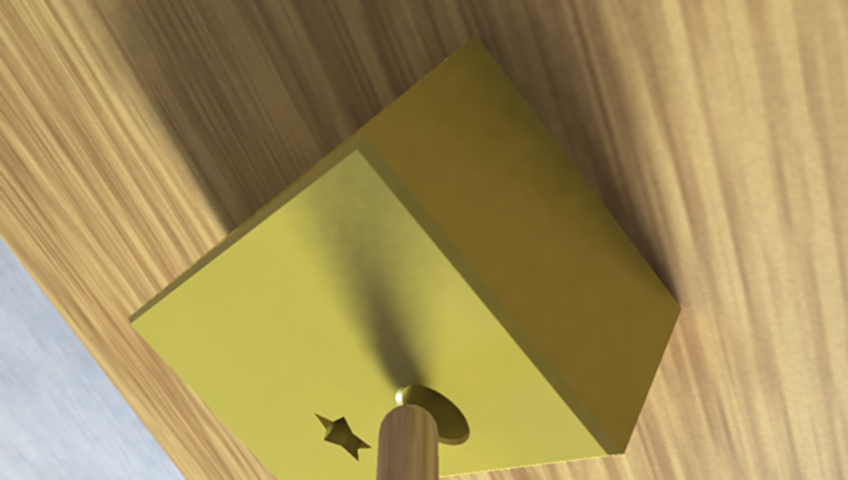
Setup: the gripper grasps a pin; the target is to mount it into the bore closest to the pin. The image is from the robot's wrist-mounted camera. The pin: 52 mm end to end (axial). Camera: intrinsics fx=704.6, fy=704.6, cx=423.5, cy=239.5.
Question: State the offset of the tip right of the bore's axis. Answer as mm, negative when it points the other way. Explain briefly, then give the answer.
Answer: Tip at (408,410), bore at (432,415)
Gap along the axis ≈ 0.7 mm
Pushed straight in, it lands at (411,406)
Its miss has a component of 22.1 px left
Scale that way ≈ 8.29 px/mm
Offset = 22.1 / 8.29 = 2.7 mm
Answer: -2.7
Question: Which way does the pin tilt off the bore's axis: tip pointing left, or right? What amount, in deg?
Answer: left, 28°
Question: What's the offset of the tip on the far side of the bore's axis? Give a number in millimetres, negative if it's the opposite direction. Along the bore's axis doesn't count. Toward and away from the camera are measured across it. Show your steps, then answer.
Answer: Tip at (408,410), bore at (432,415)
Gap along the axis ≈ 0.7 mm
Pushed straight in, it lands at (411,406)
Its miss has a component of 4.5 px away from the camera
Scale that way ≈ 4.26 px/mm
Offset = 4.5 / 4.26 = 1.1 mm
Answer: 1.1
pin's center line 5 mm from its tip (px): (408,446)
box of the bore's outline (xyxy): [399, 387, 466, 442]
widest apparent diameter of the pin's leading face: 26 px
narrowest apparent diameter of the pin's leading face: 15 px
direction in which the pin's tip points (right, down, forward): [0.00, -0.66, 0.75]
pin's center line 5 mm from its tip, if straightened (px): (387,441)
